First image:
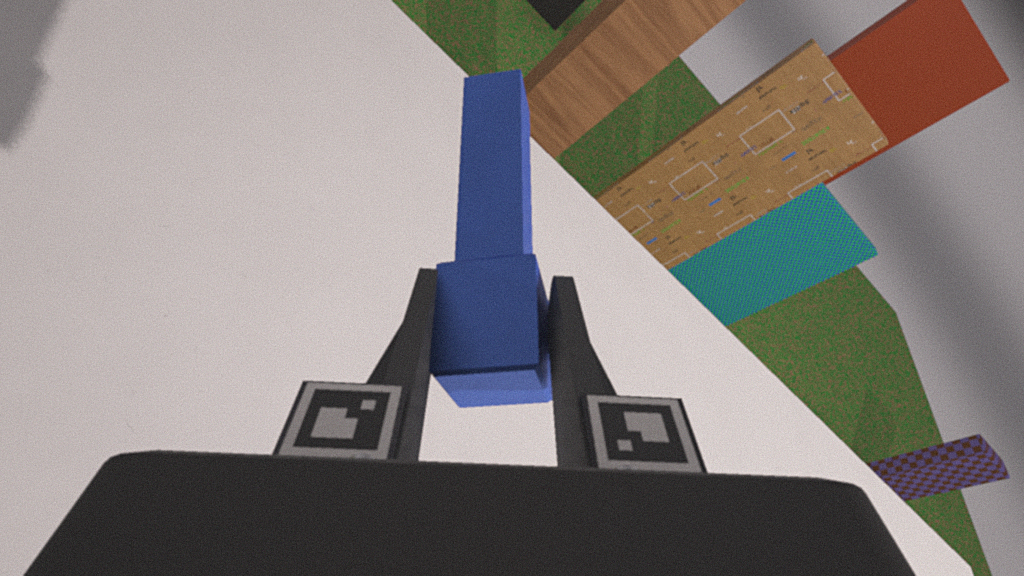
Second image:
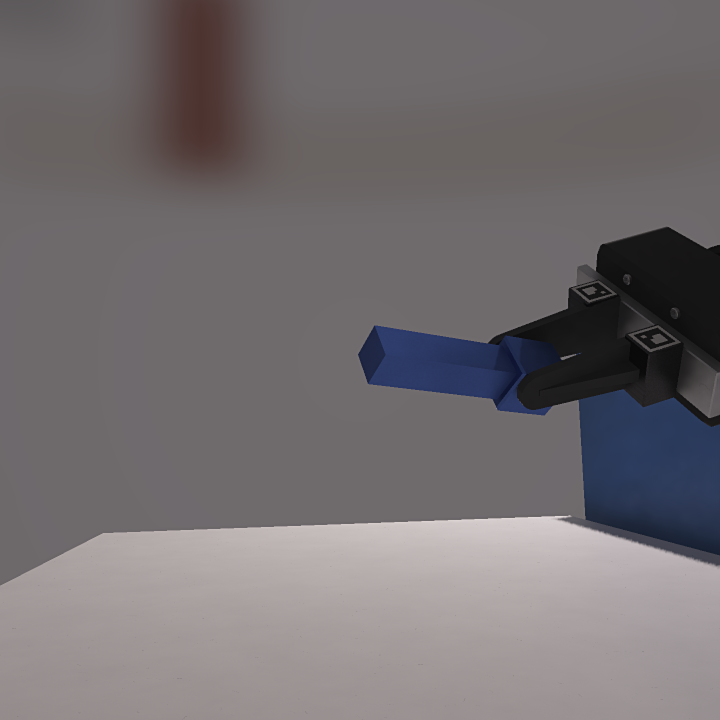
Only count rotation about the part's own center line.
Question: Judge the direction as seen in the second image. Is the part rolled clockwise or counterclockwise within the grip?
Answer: clockwise

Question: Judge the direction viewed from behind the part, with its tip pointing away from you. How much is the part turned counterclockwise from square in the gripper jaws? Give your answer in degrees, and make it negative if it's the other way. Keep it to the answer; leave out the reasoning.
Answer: 14

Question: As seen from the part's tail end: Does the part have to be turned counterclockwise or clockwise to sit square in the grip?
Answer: clockwise
